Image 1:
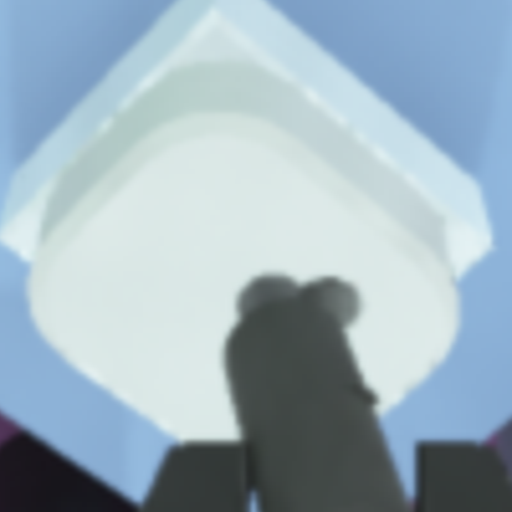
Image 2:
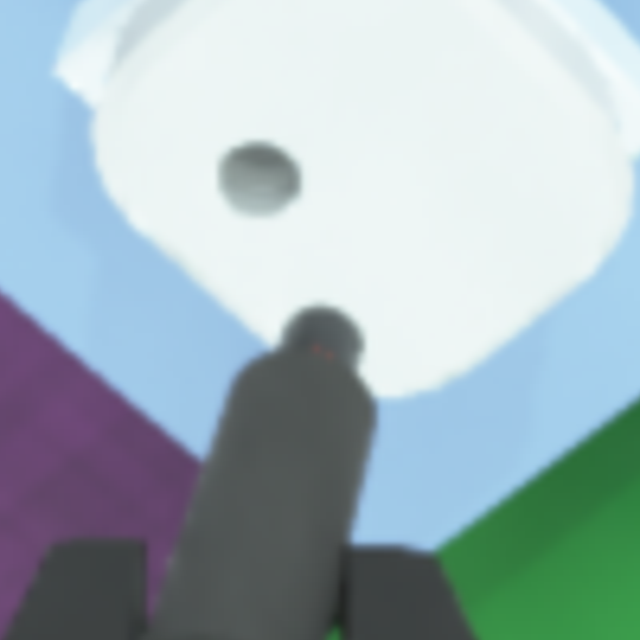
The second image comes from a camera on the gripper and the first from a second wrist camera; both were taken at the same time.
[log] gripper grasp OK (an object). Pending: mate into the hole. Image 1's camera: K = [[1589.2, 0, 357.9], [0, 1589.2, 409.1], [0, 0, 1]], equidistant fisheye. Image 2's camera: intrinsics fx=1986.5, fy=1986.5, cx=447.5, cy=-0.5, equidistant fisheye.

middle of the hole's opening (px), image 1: [328, 306]
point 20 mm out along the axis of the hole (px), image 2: [244, 302]

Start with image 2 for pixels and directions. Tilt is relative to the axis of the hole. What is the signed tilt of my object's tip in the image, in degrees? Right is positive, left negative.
8°

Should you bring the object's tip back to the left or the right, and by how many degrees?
The left, 8°
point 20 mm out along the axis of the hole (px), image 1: [336, 417]
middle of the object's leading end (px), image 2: [323, 337]
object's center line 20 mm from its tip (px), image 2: [279, 490]
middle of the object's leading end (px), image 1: [270, 302]
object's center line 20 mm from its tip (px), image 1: [303, 411]
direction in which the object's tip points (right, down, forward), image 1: [-0.19, -0.54, 0.82]

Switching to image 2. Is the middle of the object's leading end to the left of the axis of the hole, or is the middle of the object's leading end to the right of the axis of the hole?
right

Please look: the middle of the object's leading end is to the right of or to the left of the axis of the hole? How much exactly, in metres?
right, 0.006 m
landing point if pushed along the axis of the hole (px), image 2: [326, 267]

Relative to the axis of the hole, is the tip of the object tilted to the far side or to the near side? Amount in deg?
near side, 4°

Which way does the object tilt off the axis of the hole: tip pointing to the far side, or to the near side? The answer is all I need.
near side
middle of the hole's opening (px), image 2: [258, 181]

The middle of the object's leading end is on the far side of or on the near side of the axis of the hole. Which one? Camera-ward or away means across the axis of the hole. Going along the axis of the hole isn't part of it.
far side
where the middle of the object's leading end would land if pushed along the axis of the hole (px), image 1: [269, 243]

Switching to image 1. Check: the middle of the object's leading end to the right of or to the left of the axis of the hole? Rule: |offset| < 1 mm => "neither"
left
